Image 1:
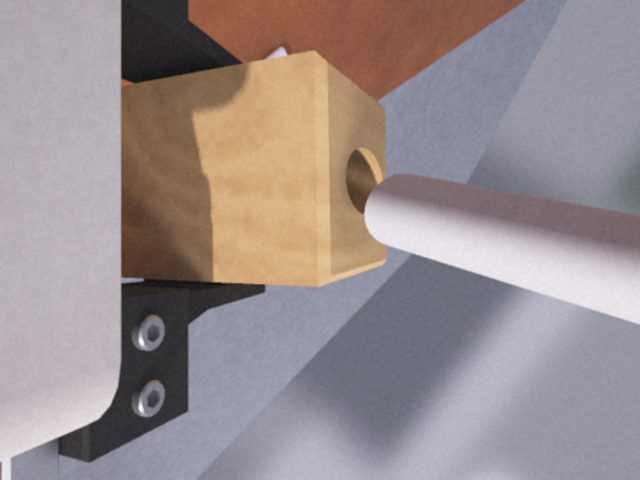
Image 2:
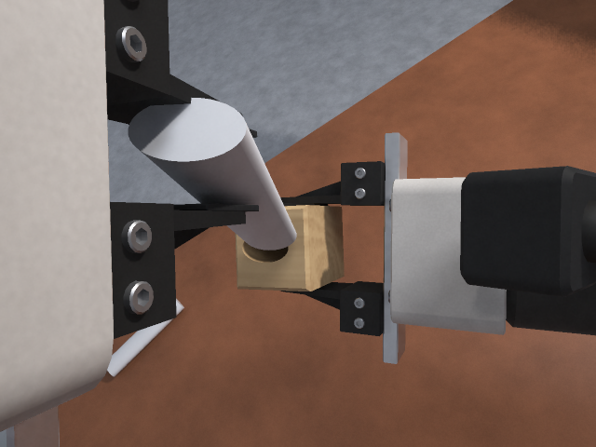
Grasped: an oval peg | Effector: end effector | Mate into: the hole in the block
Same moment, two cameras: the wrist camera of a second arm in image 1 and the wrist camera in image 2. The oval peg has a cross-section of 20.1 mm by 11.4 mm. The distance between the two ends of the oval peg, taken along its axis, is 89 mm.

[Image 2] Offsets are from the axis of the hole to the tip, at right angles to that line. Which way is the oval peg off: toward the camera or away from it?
Toward the camera, 7 mm.
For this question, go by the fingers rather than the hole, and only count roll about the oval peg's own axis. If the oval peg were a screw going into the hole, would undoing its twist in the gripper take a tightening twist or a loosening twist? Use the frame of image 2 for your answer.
It would take a loosening twist of 2.3 degrees.
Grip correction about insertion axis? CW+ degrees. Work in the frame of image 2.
-2.3°
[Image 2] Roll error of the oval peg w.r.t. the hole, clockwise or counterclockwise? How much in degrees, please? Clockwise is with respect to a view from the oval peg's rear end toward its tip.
clockwise, 0.8°
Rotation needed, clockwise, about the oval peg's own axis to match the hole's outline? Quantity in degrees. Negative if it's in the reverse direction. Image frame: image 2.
-0.8
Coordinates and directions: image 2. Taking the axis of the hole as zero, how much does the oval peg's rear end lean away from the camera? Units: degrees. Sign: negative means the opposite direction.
-20.0
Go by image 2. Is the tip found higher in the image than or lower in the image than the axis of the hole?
higher
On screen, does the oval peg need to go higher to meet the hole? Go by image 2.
No
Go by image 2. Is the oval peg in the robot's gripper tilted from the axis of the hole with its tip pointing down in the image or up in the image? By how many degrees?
down, 11.6°
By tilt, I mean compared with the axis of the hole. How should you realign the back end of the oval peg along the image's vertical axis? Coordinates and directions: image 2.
Tilt it down
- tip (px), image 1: (403, 210)
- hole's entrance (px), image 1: (366, 181)
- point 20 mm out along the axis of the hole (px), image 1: (487, 175)
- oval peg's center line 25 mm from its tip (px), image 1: (579, 253)
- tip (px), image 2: (269, 234)
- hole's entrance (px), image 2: (264, 247)
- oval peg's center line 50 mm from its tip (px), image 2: (239, 196)
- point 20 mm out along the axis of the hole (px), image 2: (237, 252)
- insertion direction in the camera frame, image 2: [0.40, -0.02, 0.92]
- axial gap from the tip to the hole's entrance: 8 mm
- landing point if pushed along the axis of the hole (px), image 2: (279, 233)
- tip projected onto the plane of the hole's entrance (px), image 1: (354, 211)
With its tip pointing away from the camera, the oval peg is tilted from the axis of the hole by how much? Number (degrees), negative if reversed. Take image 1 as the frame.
19.5
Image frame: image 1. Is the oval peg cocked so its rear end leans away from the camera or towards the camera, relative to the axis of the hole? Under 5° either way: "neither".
towards
